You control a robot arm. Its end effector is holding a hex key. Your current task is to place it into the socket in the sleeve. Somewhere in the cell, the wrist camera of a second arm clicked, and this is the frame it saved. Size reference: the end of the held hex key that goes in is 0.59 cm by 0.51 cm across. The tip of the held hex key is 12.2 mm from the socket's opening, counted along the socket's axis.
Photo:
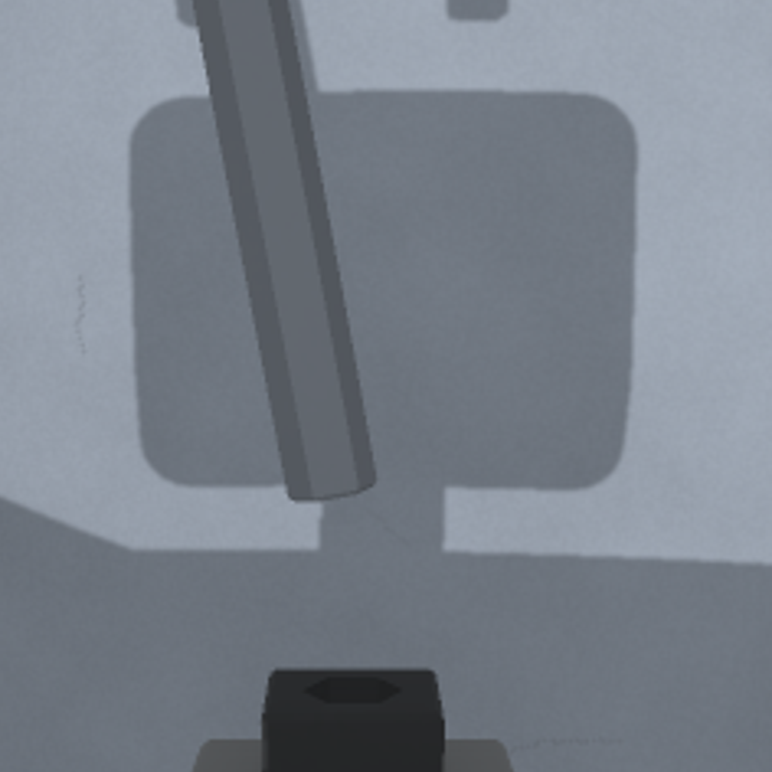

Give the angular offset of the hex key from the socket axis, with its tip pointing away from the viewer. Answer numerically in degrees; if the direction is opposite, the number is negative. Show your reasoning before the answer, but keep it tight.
If it were straight, the hex key would be seen about 81° from end-on
It's seen about 82° from end-on
Its rear end leans 82 - 81 = 1° away from the viewer, so its tip points toward the viewer
Final answer: -1
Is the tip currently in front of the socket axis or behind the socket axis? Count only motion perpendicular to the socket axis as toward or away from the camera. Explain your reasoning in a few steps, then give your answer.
Tip at (333, 494), socket at (352, 690)
Gap along the axis ≈ 12.2 mm
Pushed straight in, it lands at (334, 673)
Its miss has a component of 16.3 px away from the viewer
Scale that way ≈ 4.35 px/mm
Offset = 16.3 / 4.35 = 3.7 mm
Final answer: Behind
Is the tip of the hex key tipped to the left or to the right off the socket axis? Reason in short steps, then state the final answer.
Tip at (333, 494)
30 mm back along its center line: (248, 45)
If it were straight, that would be at (333, 35)
The difference has a component of 85.1 px to the left
At about 16.05 px/mm, that's 85.1 / 16.05 = 5.3 mm
Its rear end leans asin(5.3 / 30) = 10° that way, so its tip points to the right
Final answer: Right
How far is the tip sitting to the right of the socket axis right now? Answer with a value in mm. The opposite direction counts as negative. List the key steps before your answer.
Tip at (333, 494), socket at (352, 690)
Gap along the axis ≈ 12.2 mm
Pushed straight in, it lands at (334, 673)
Its miss has a component of 18.4 px to the left
Scale that way ≈ 15.12 px/mm
Offset = 18.4 / 15.12 = 1.2 mm
Final answer: -1.2
